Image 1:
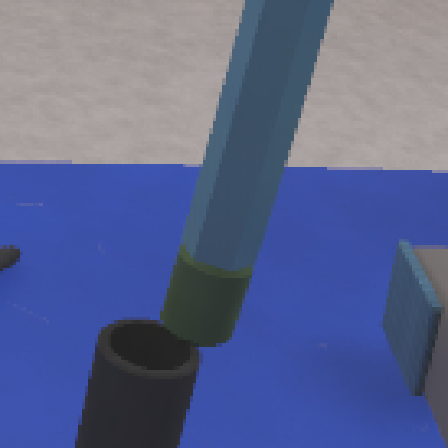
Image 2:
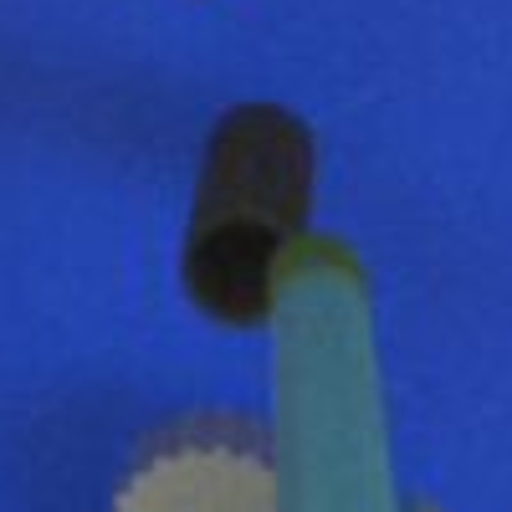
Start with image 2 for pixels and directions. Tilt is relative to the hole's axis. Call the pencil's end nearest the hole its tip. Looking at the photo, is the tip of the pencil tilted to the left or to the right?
To the left.
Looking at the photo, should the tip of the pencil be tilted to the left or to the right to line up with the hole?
To the right.
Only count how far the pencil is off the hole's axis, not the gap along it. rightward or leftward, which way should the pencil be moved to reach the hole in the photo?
leftward
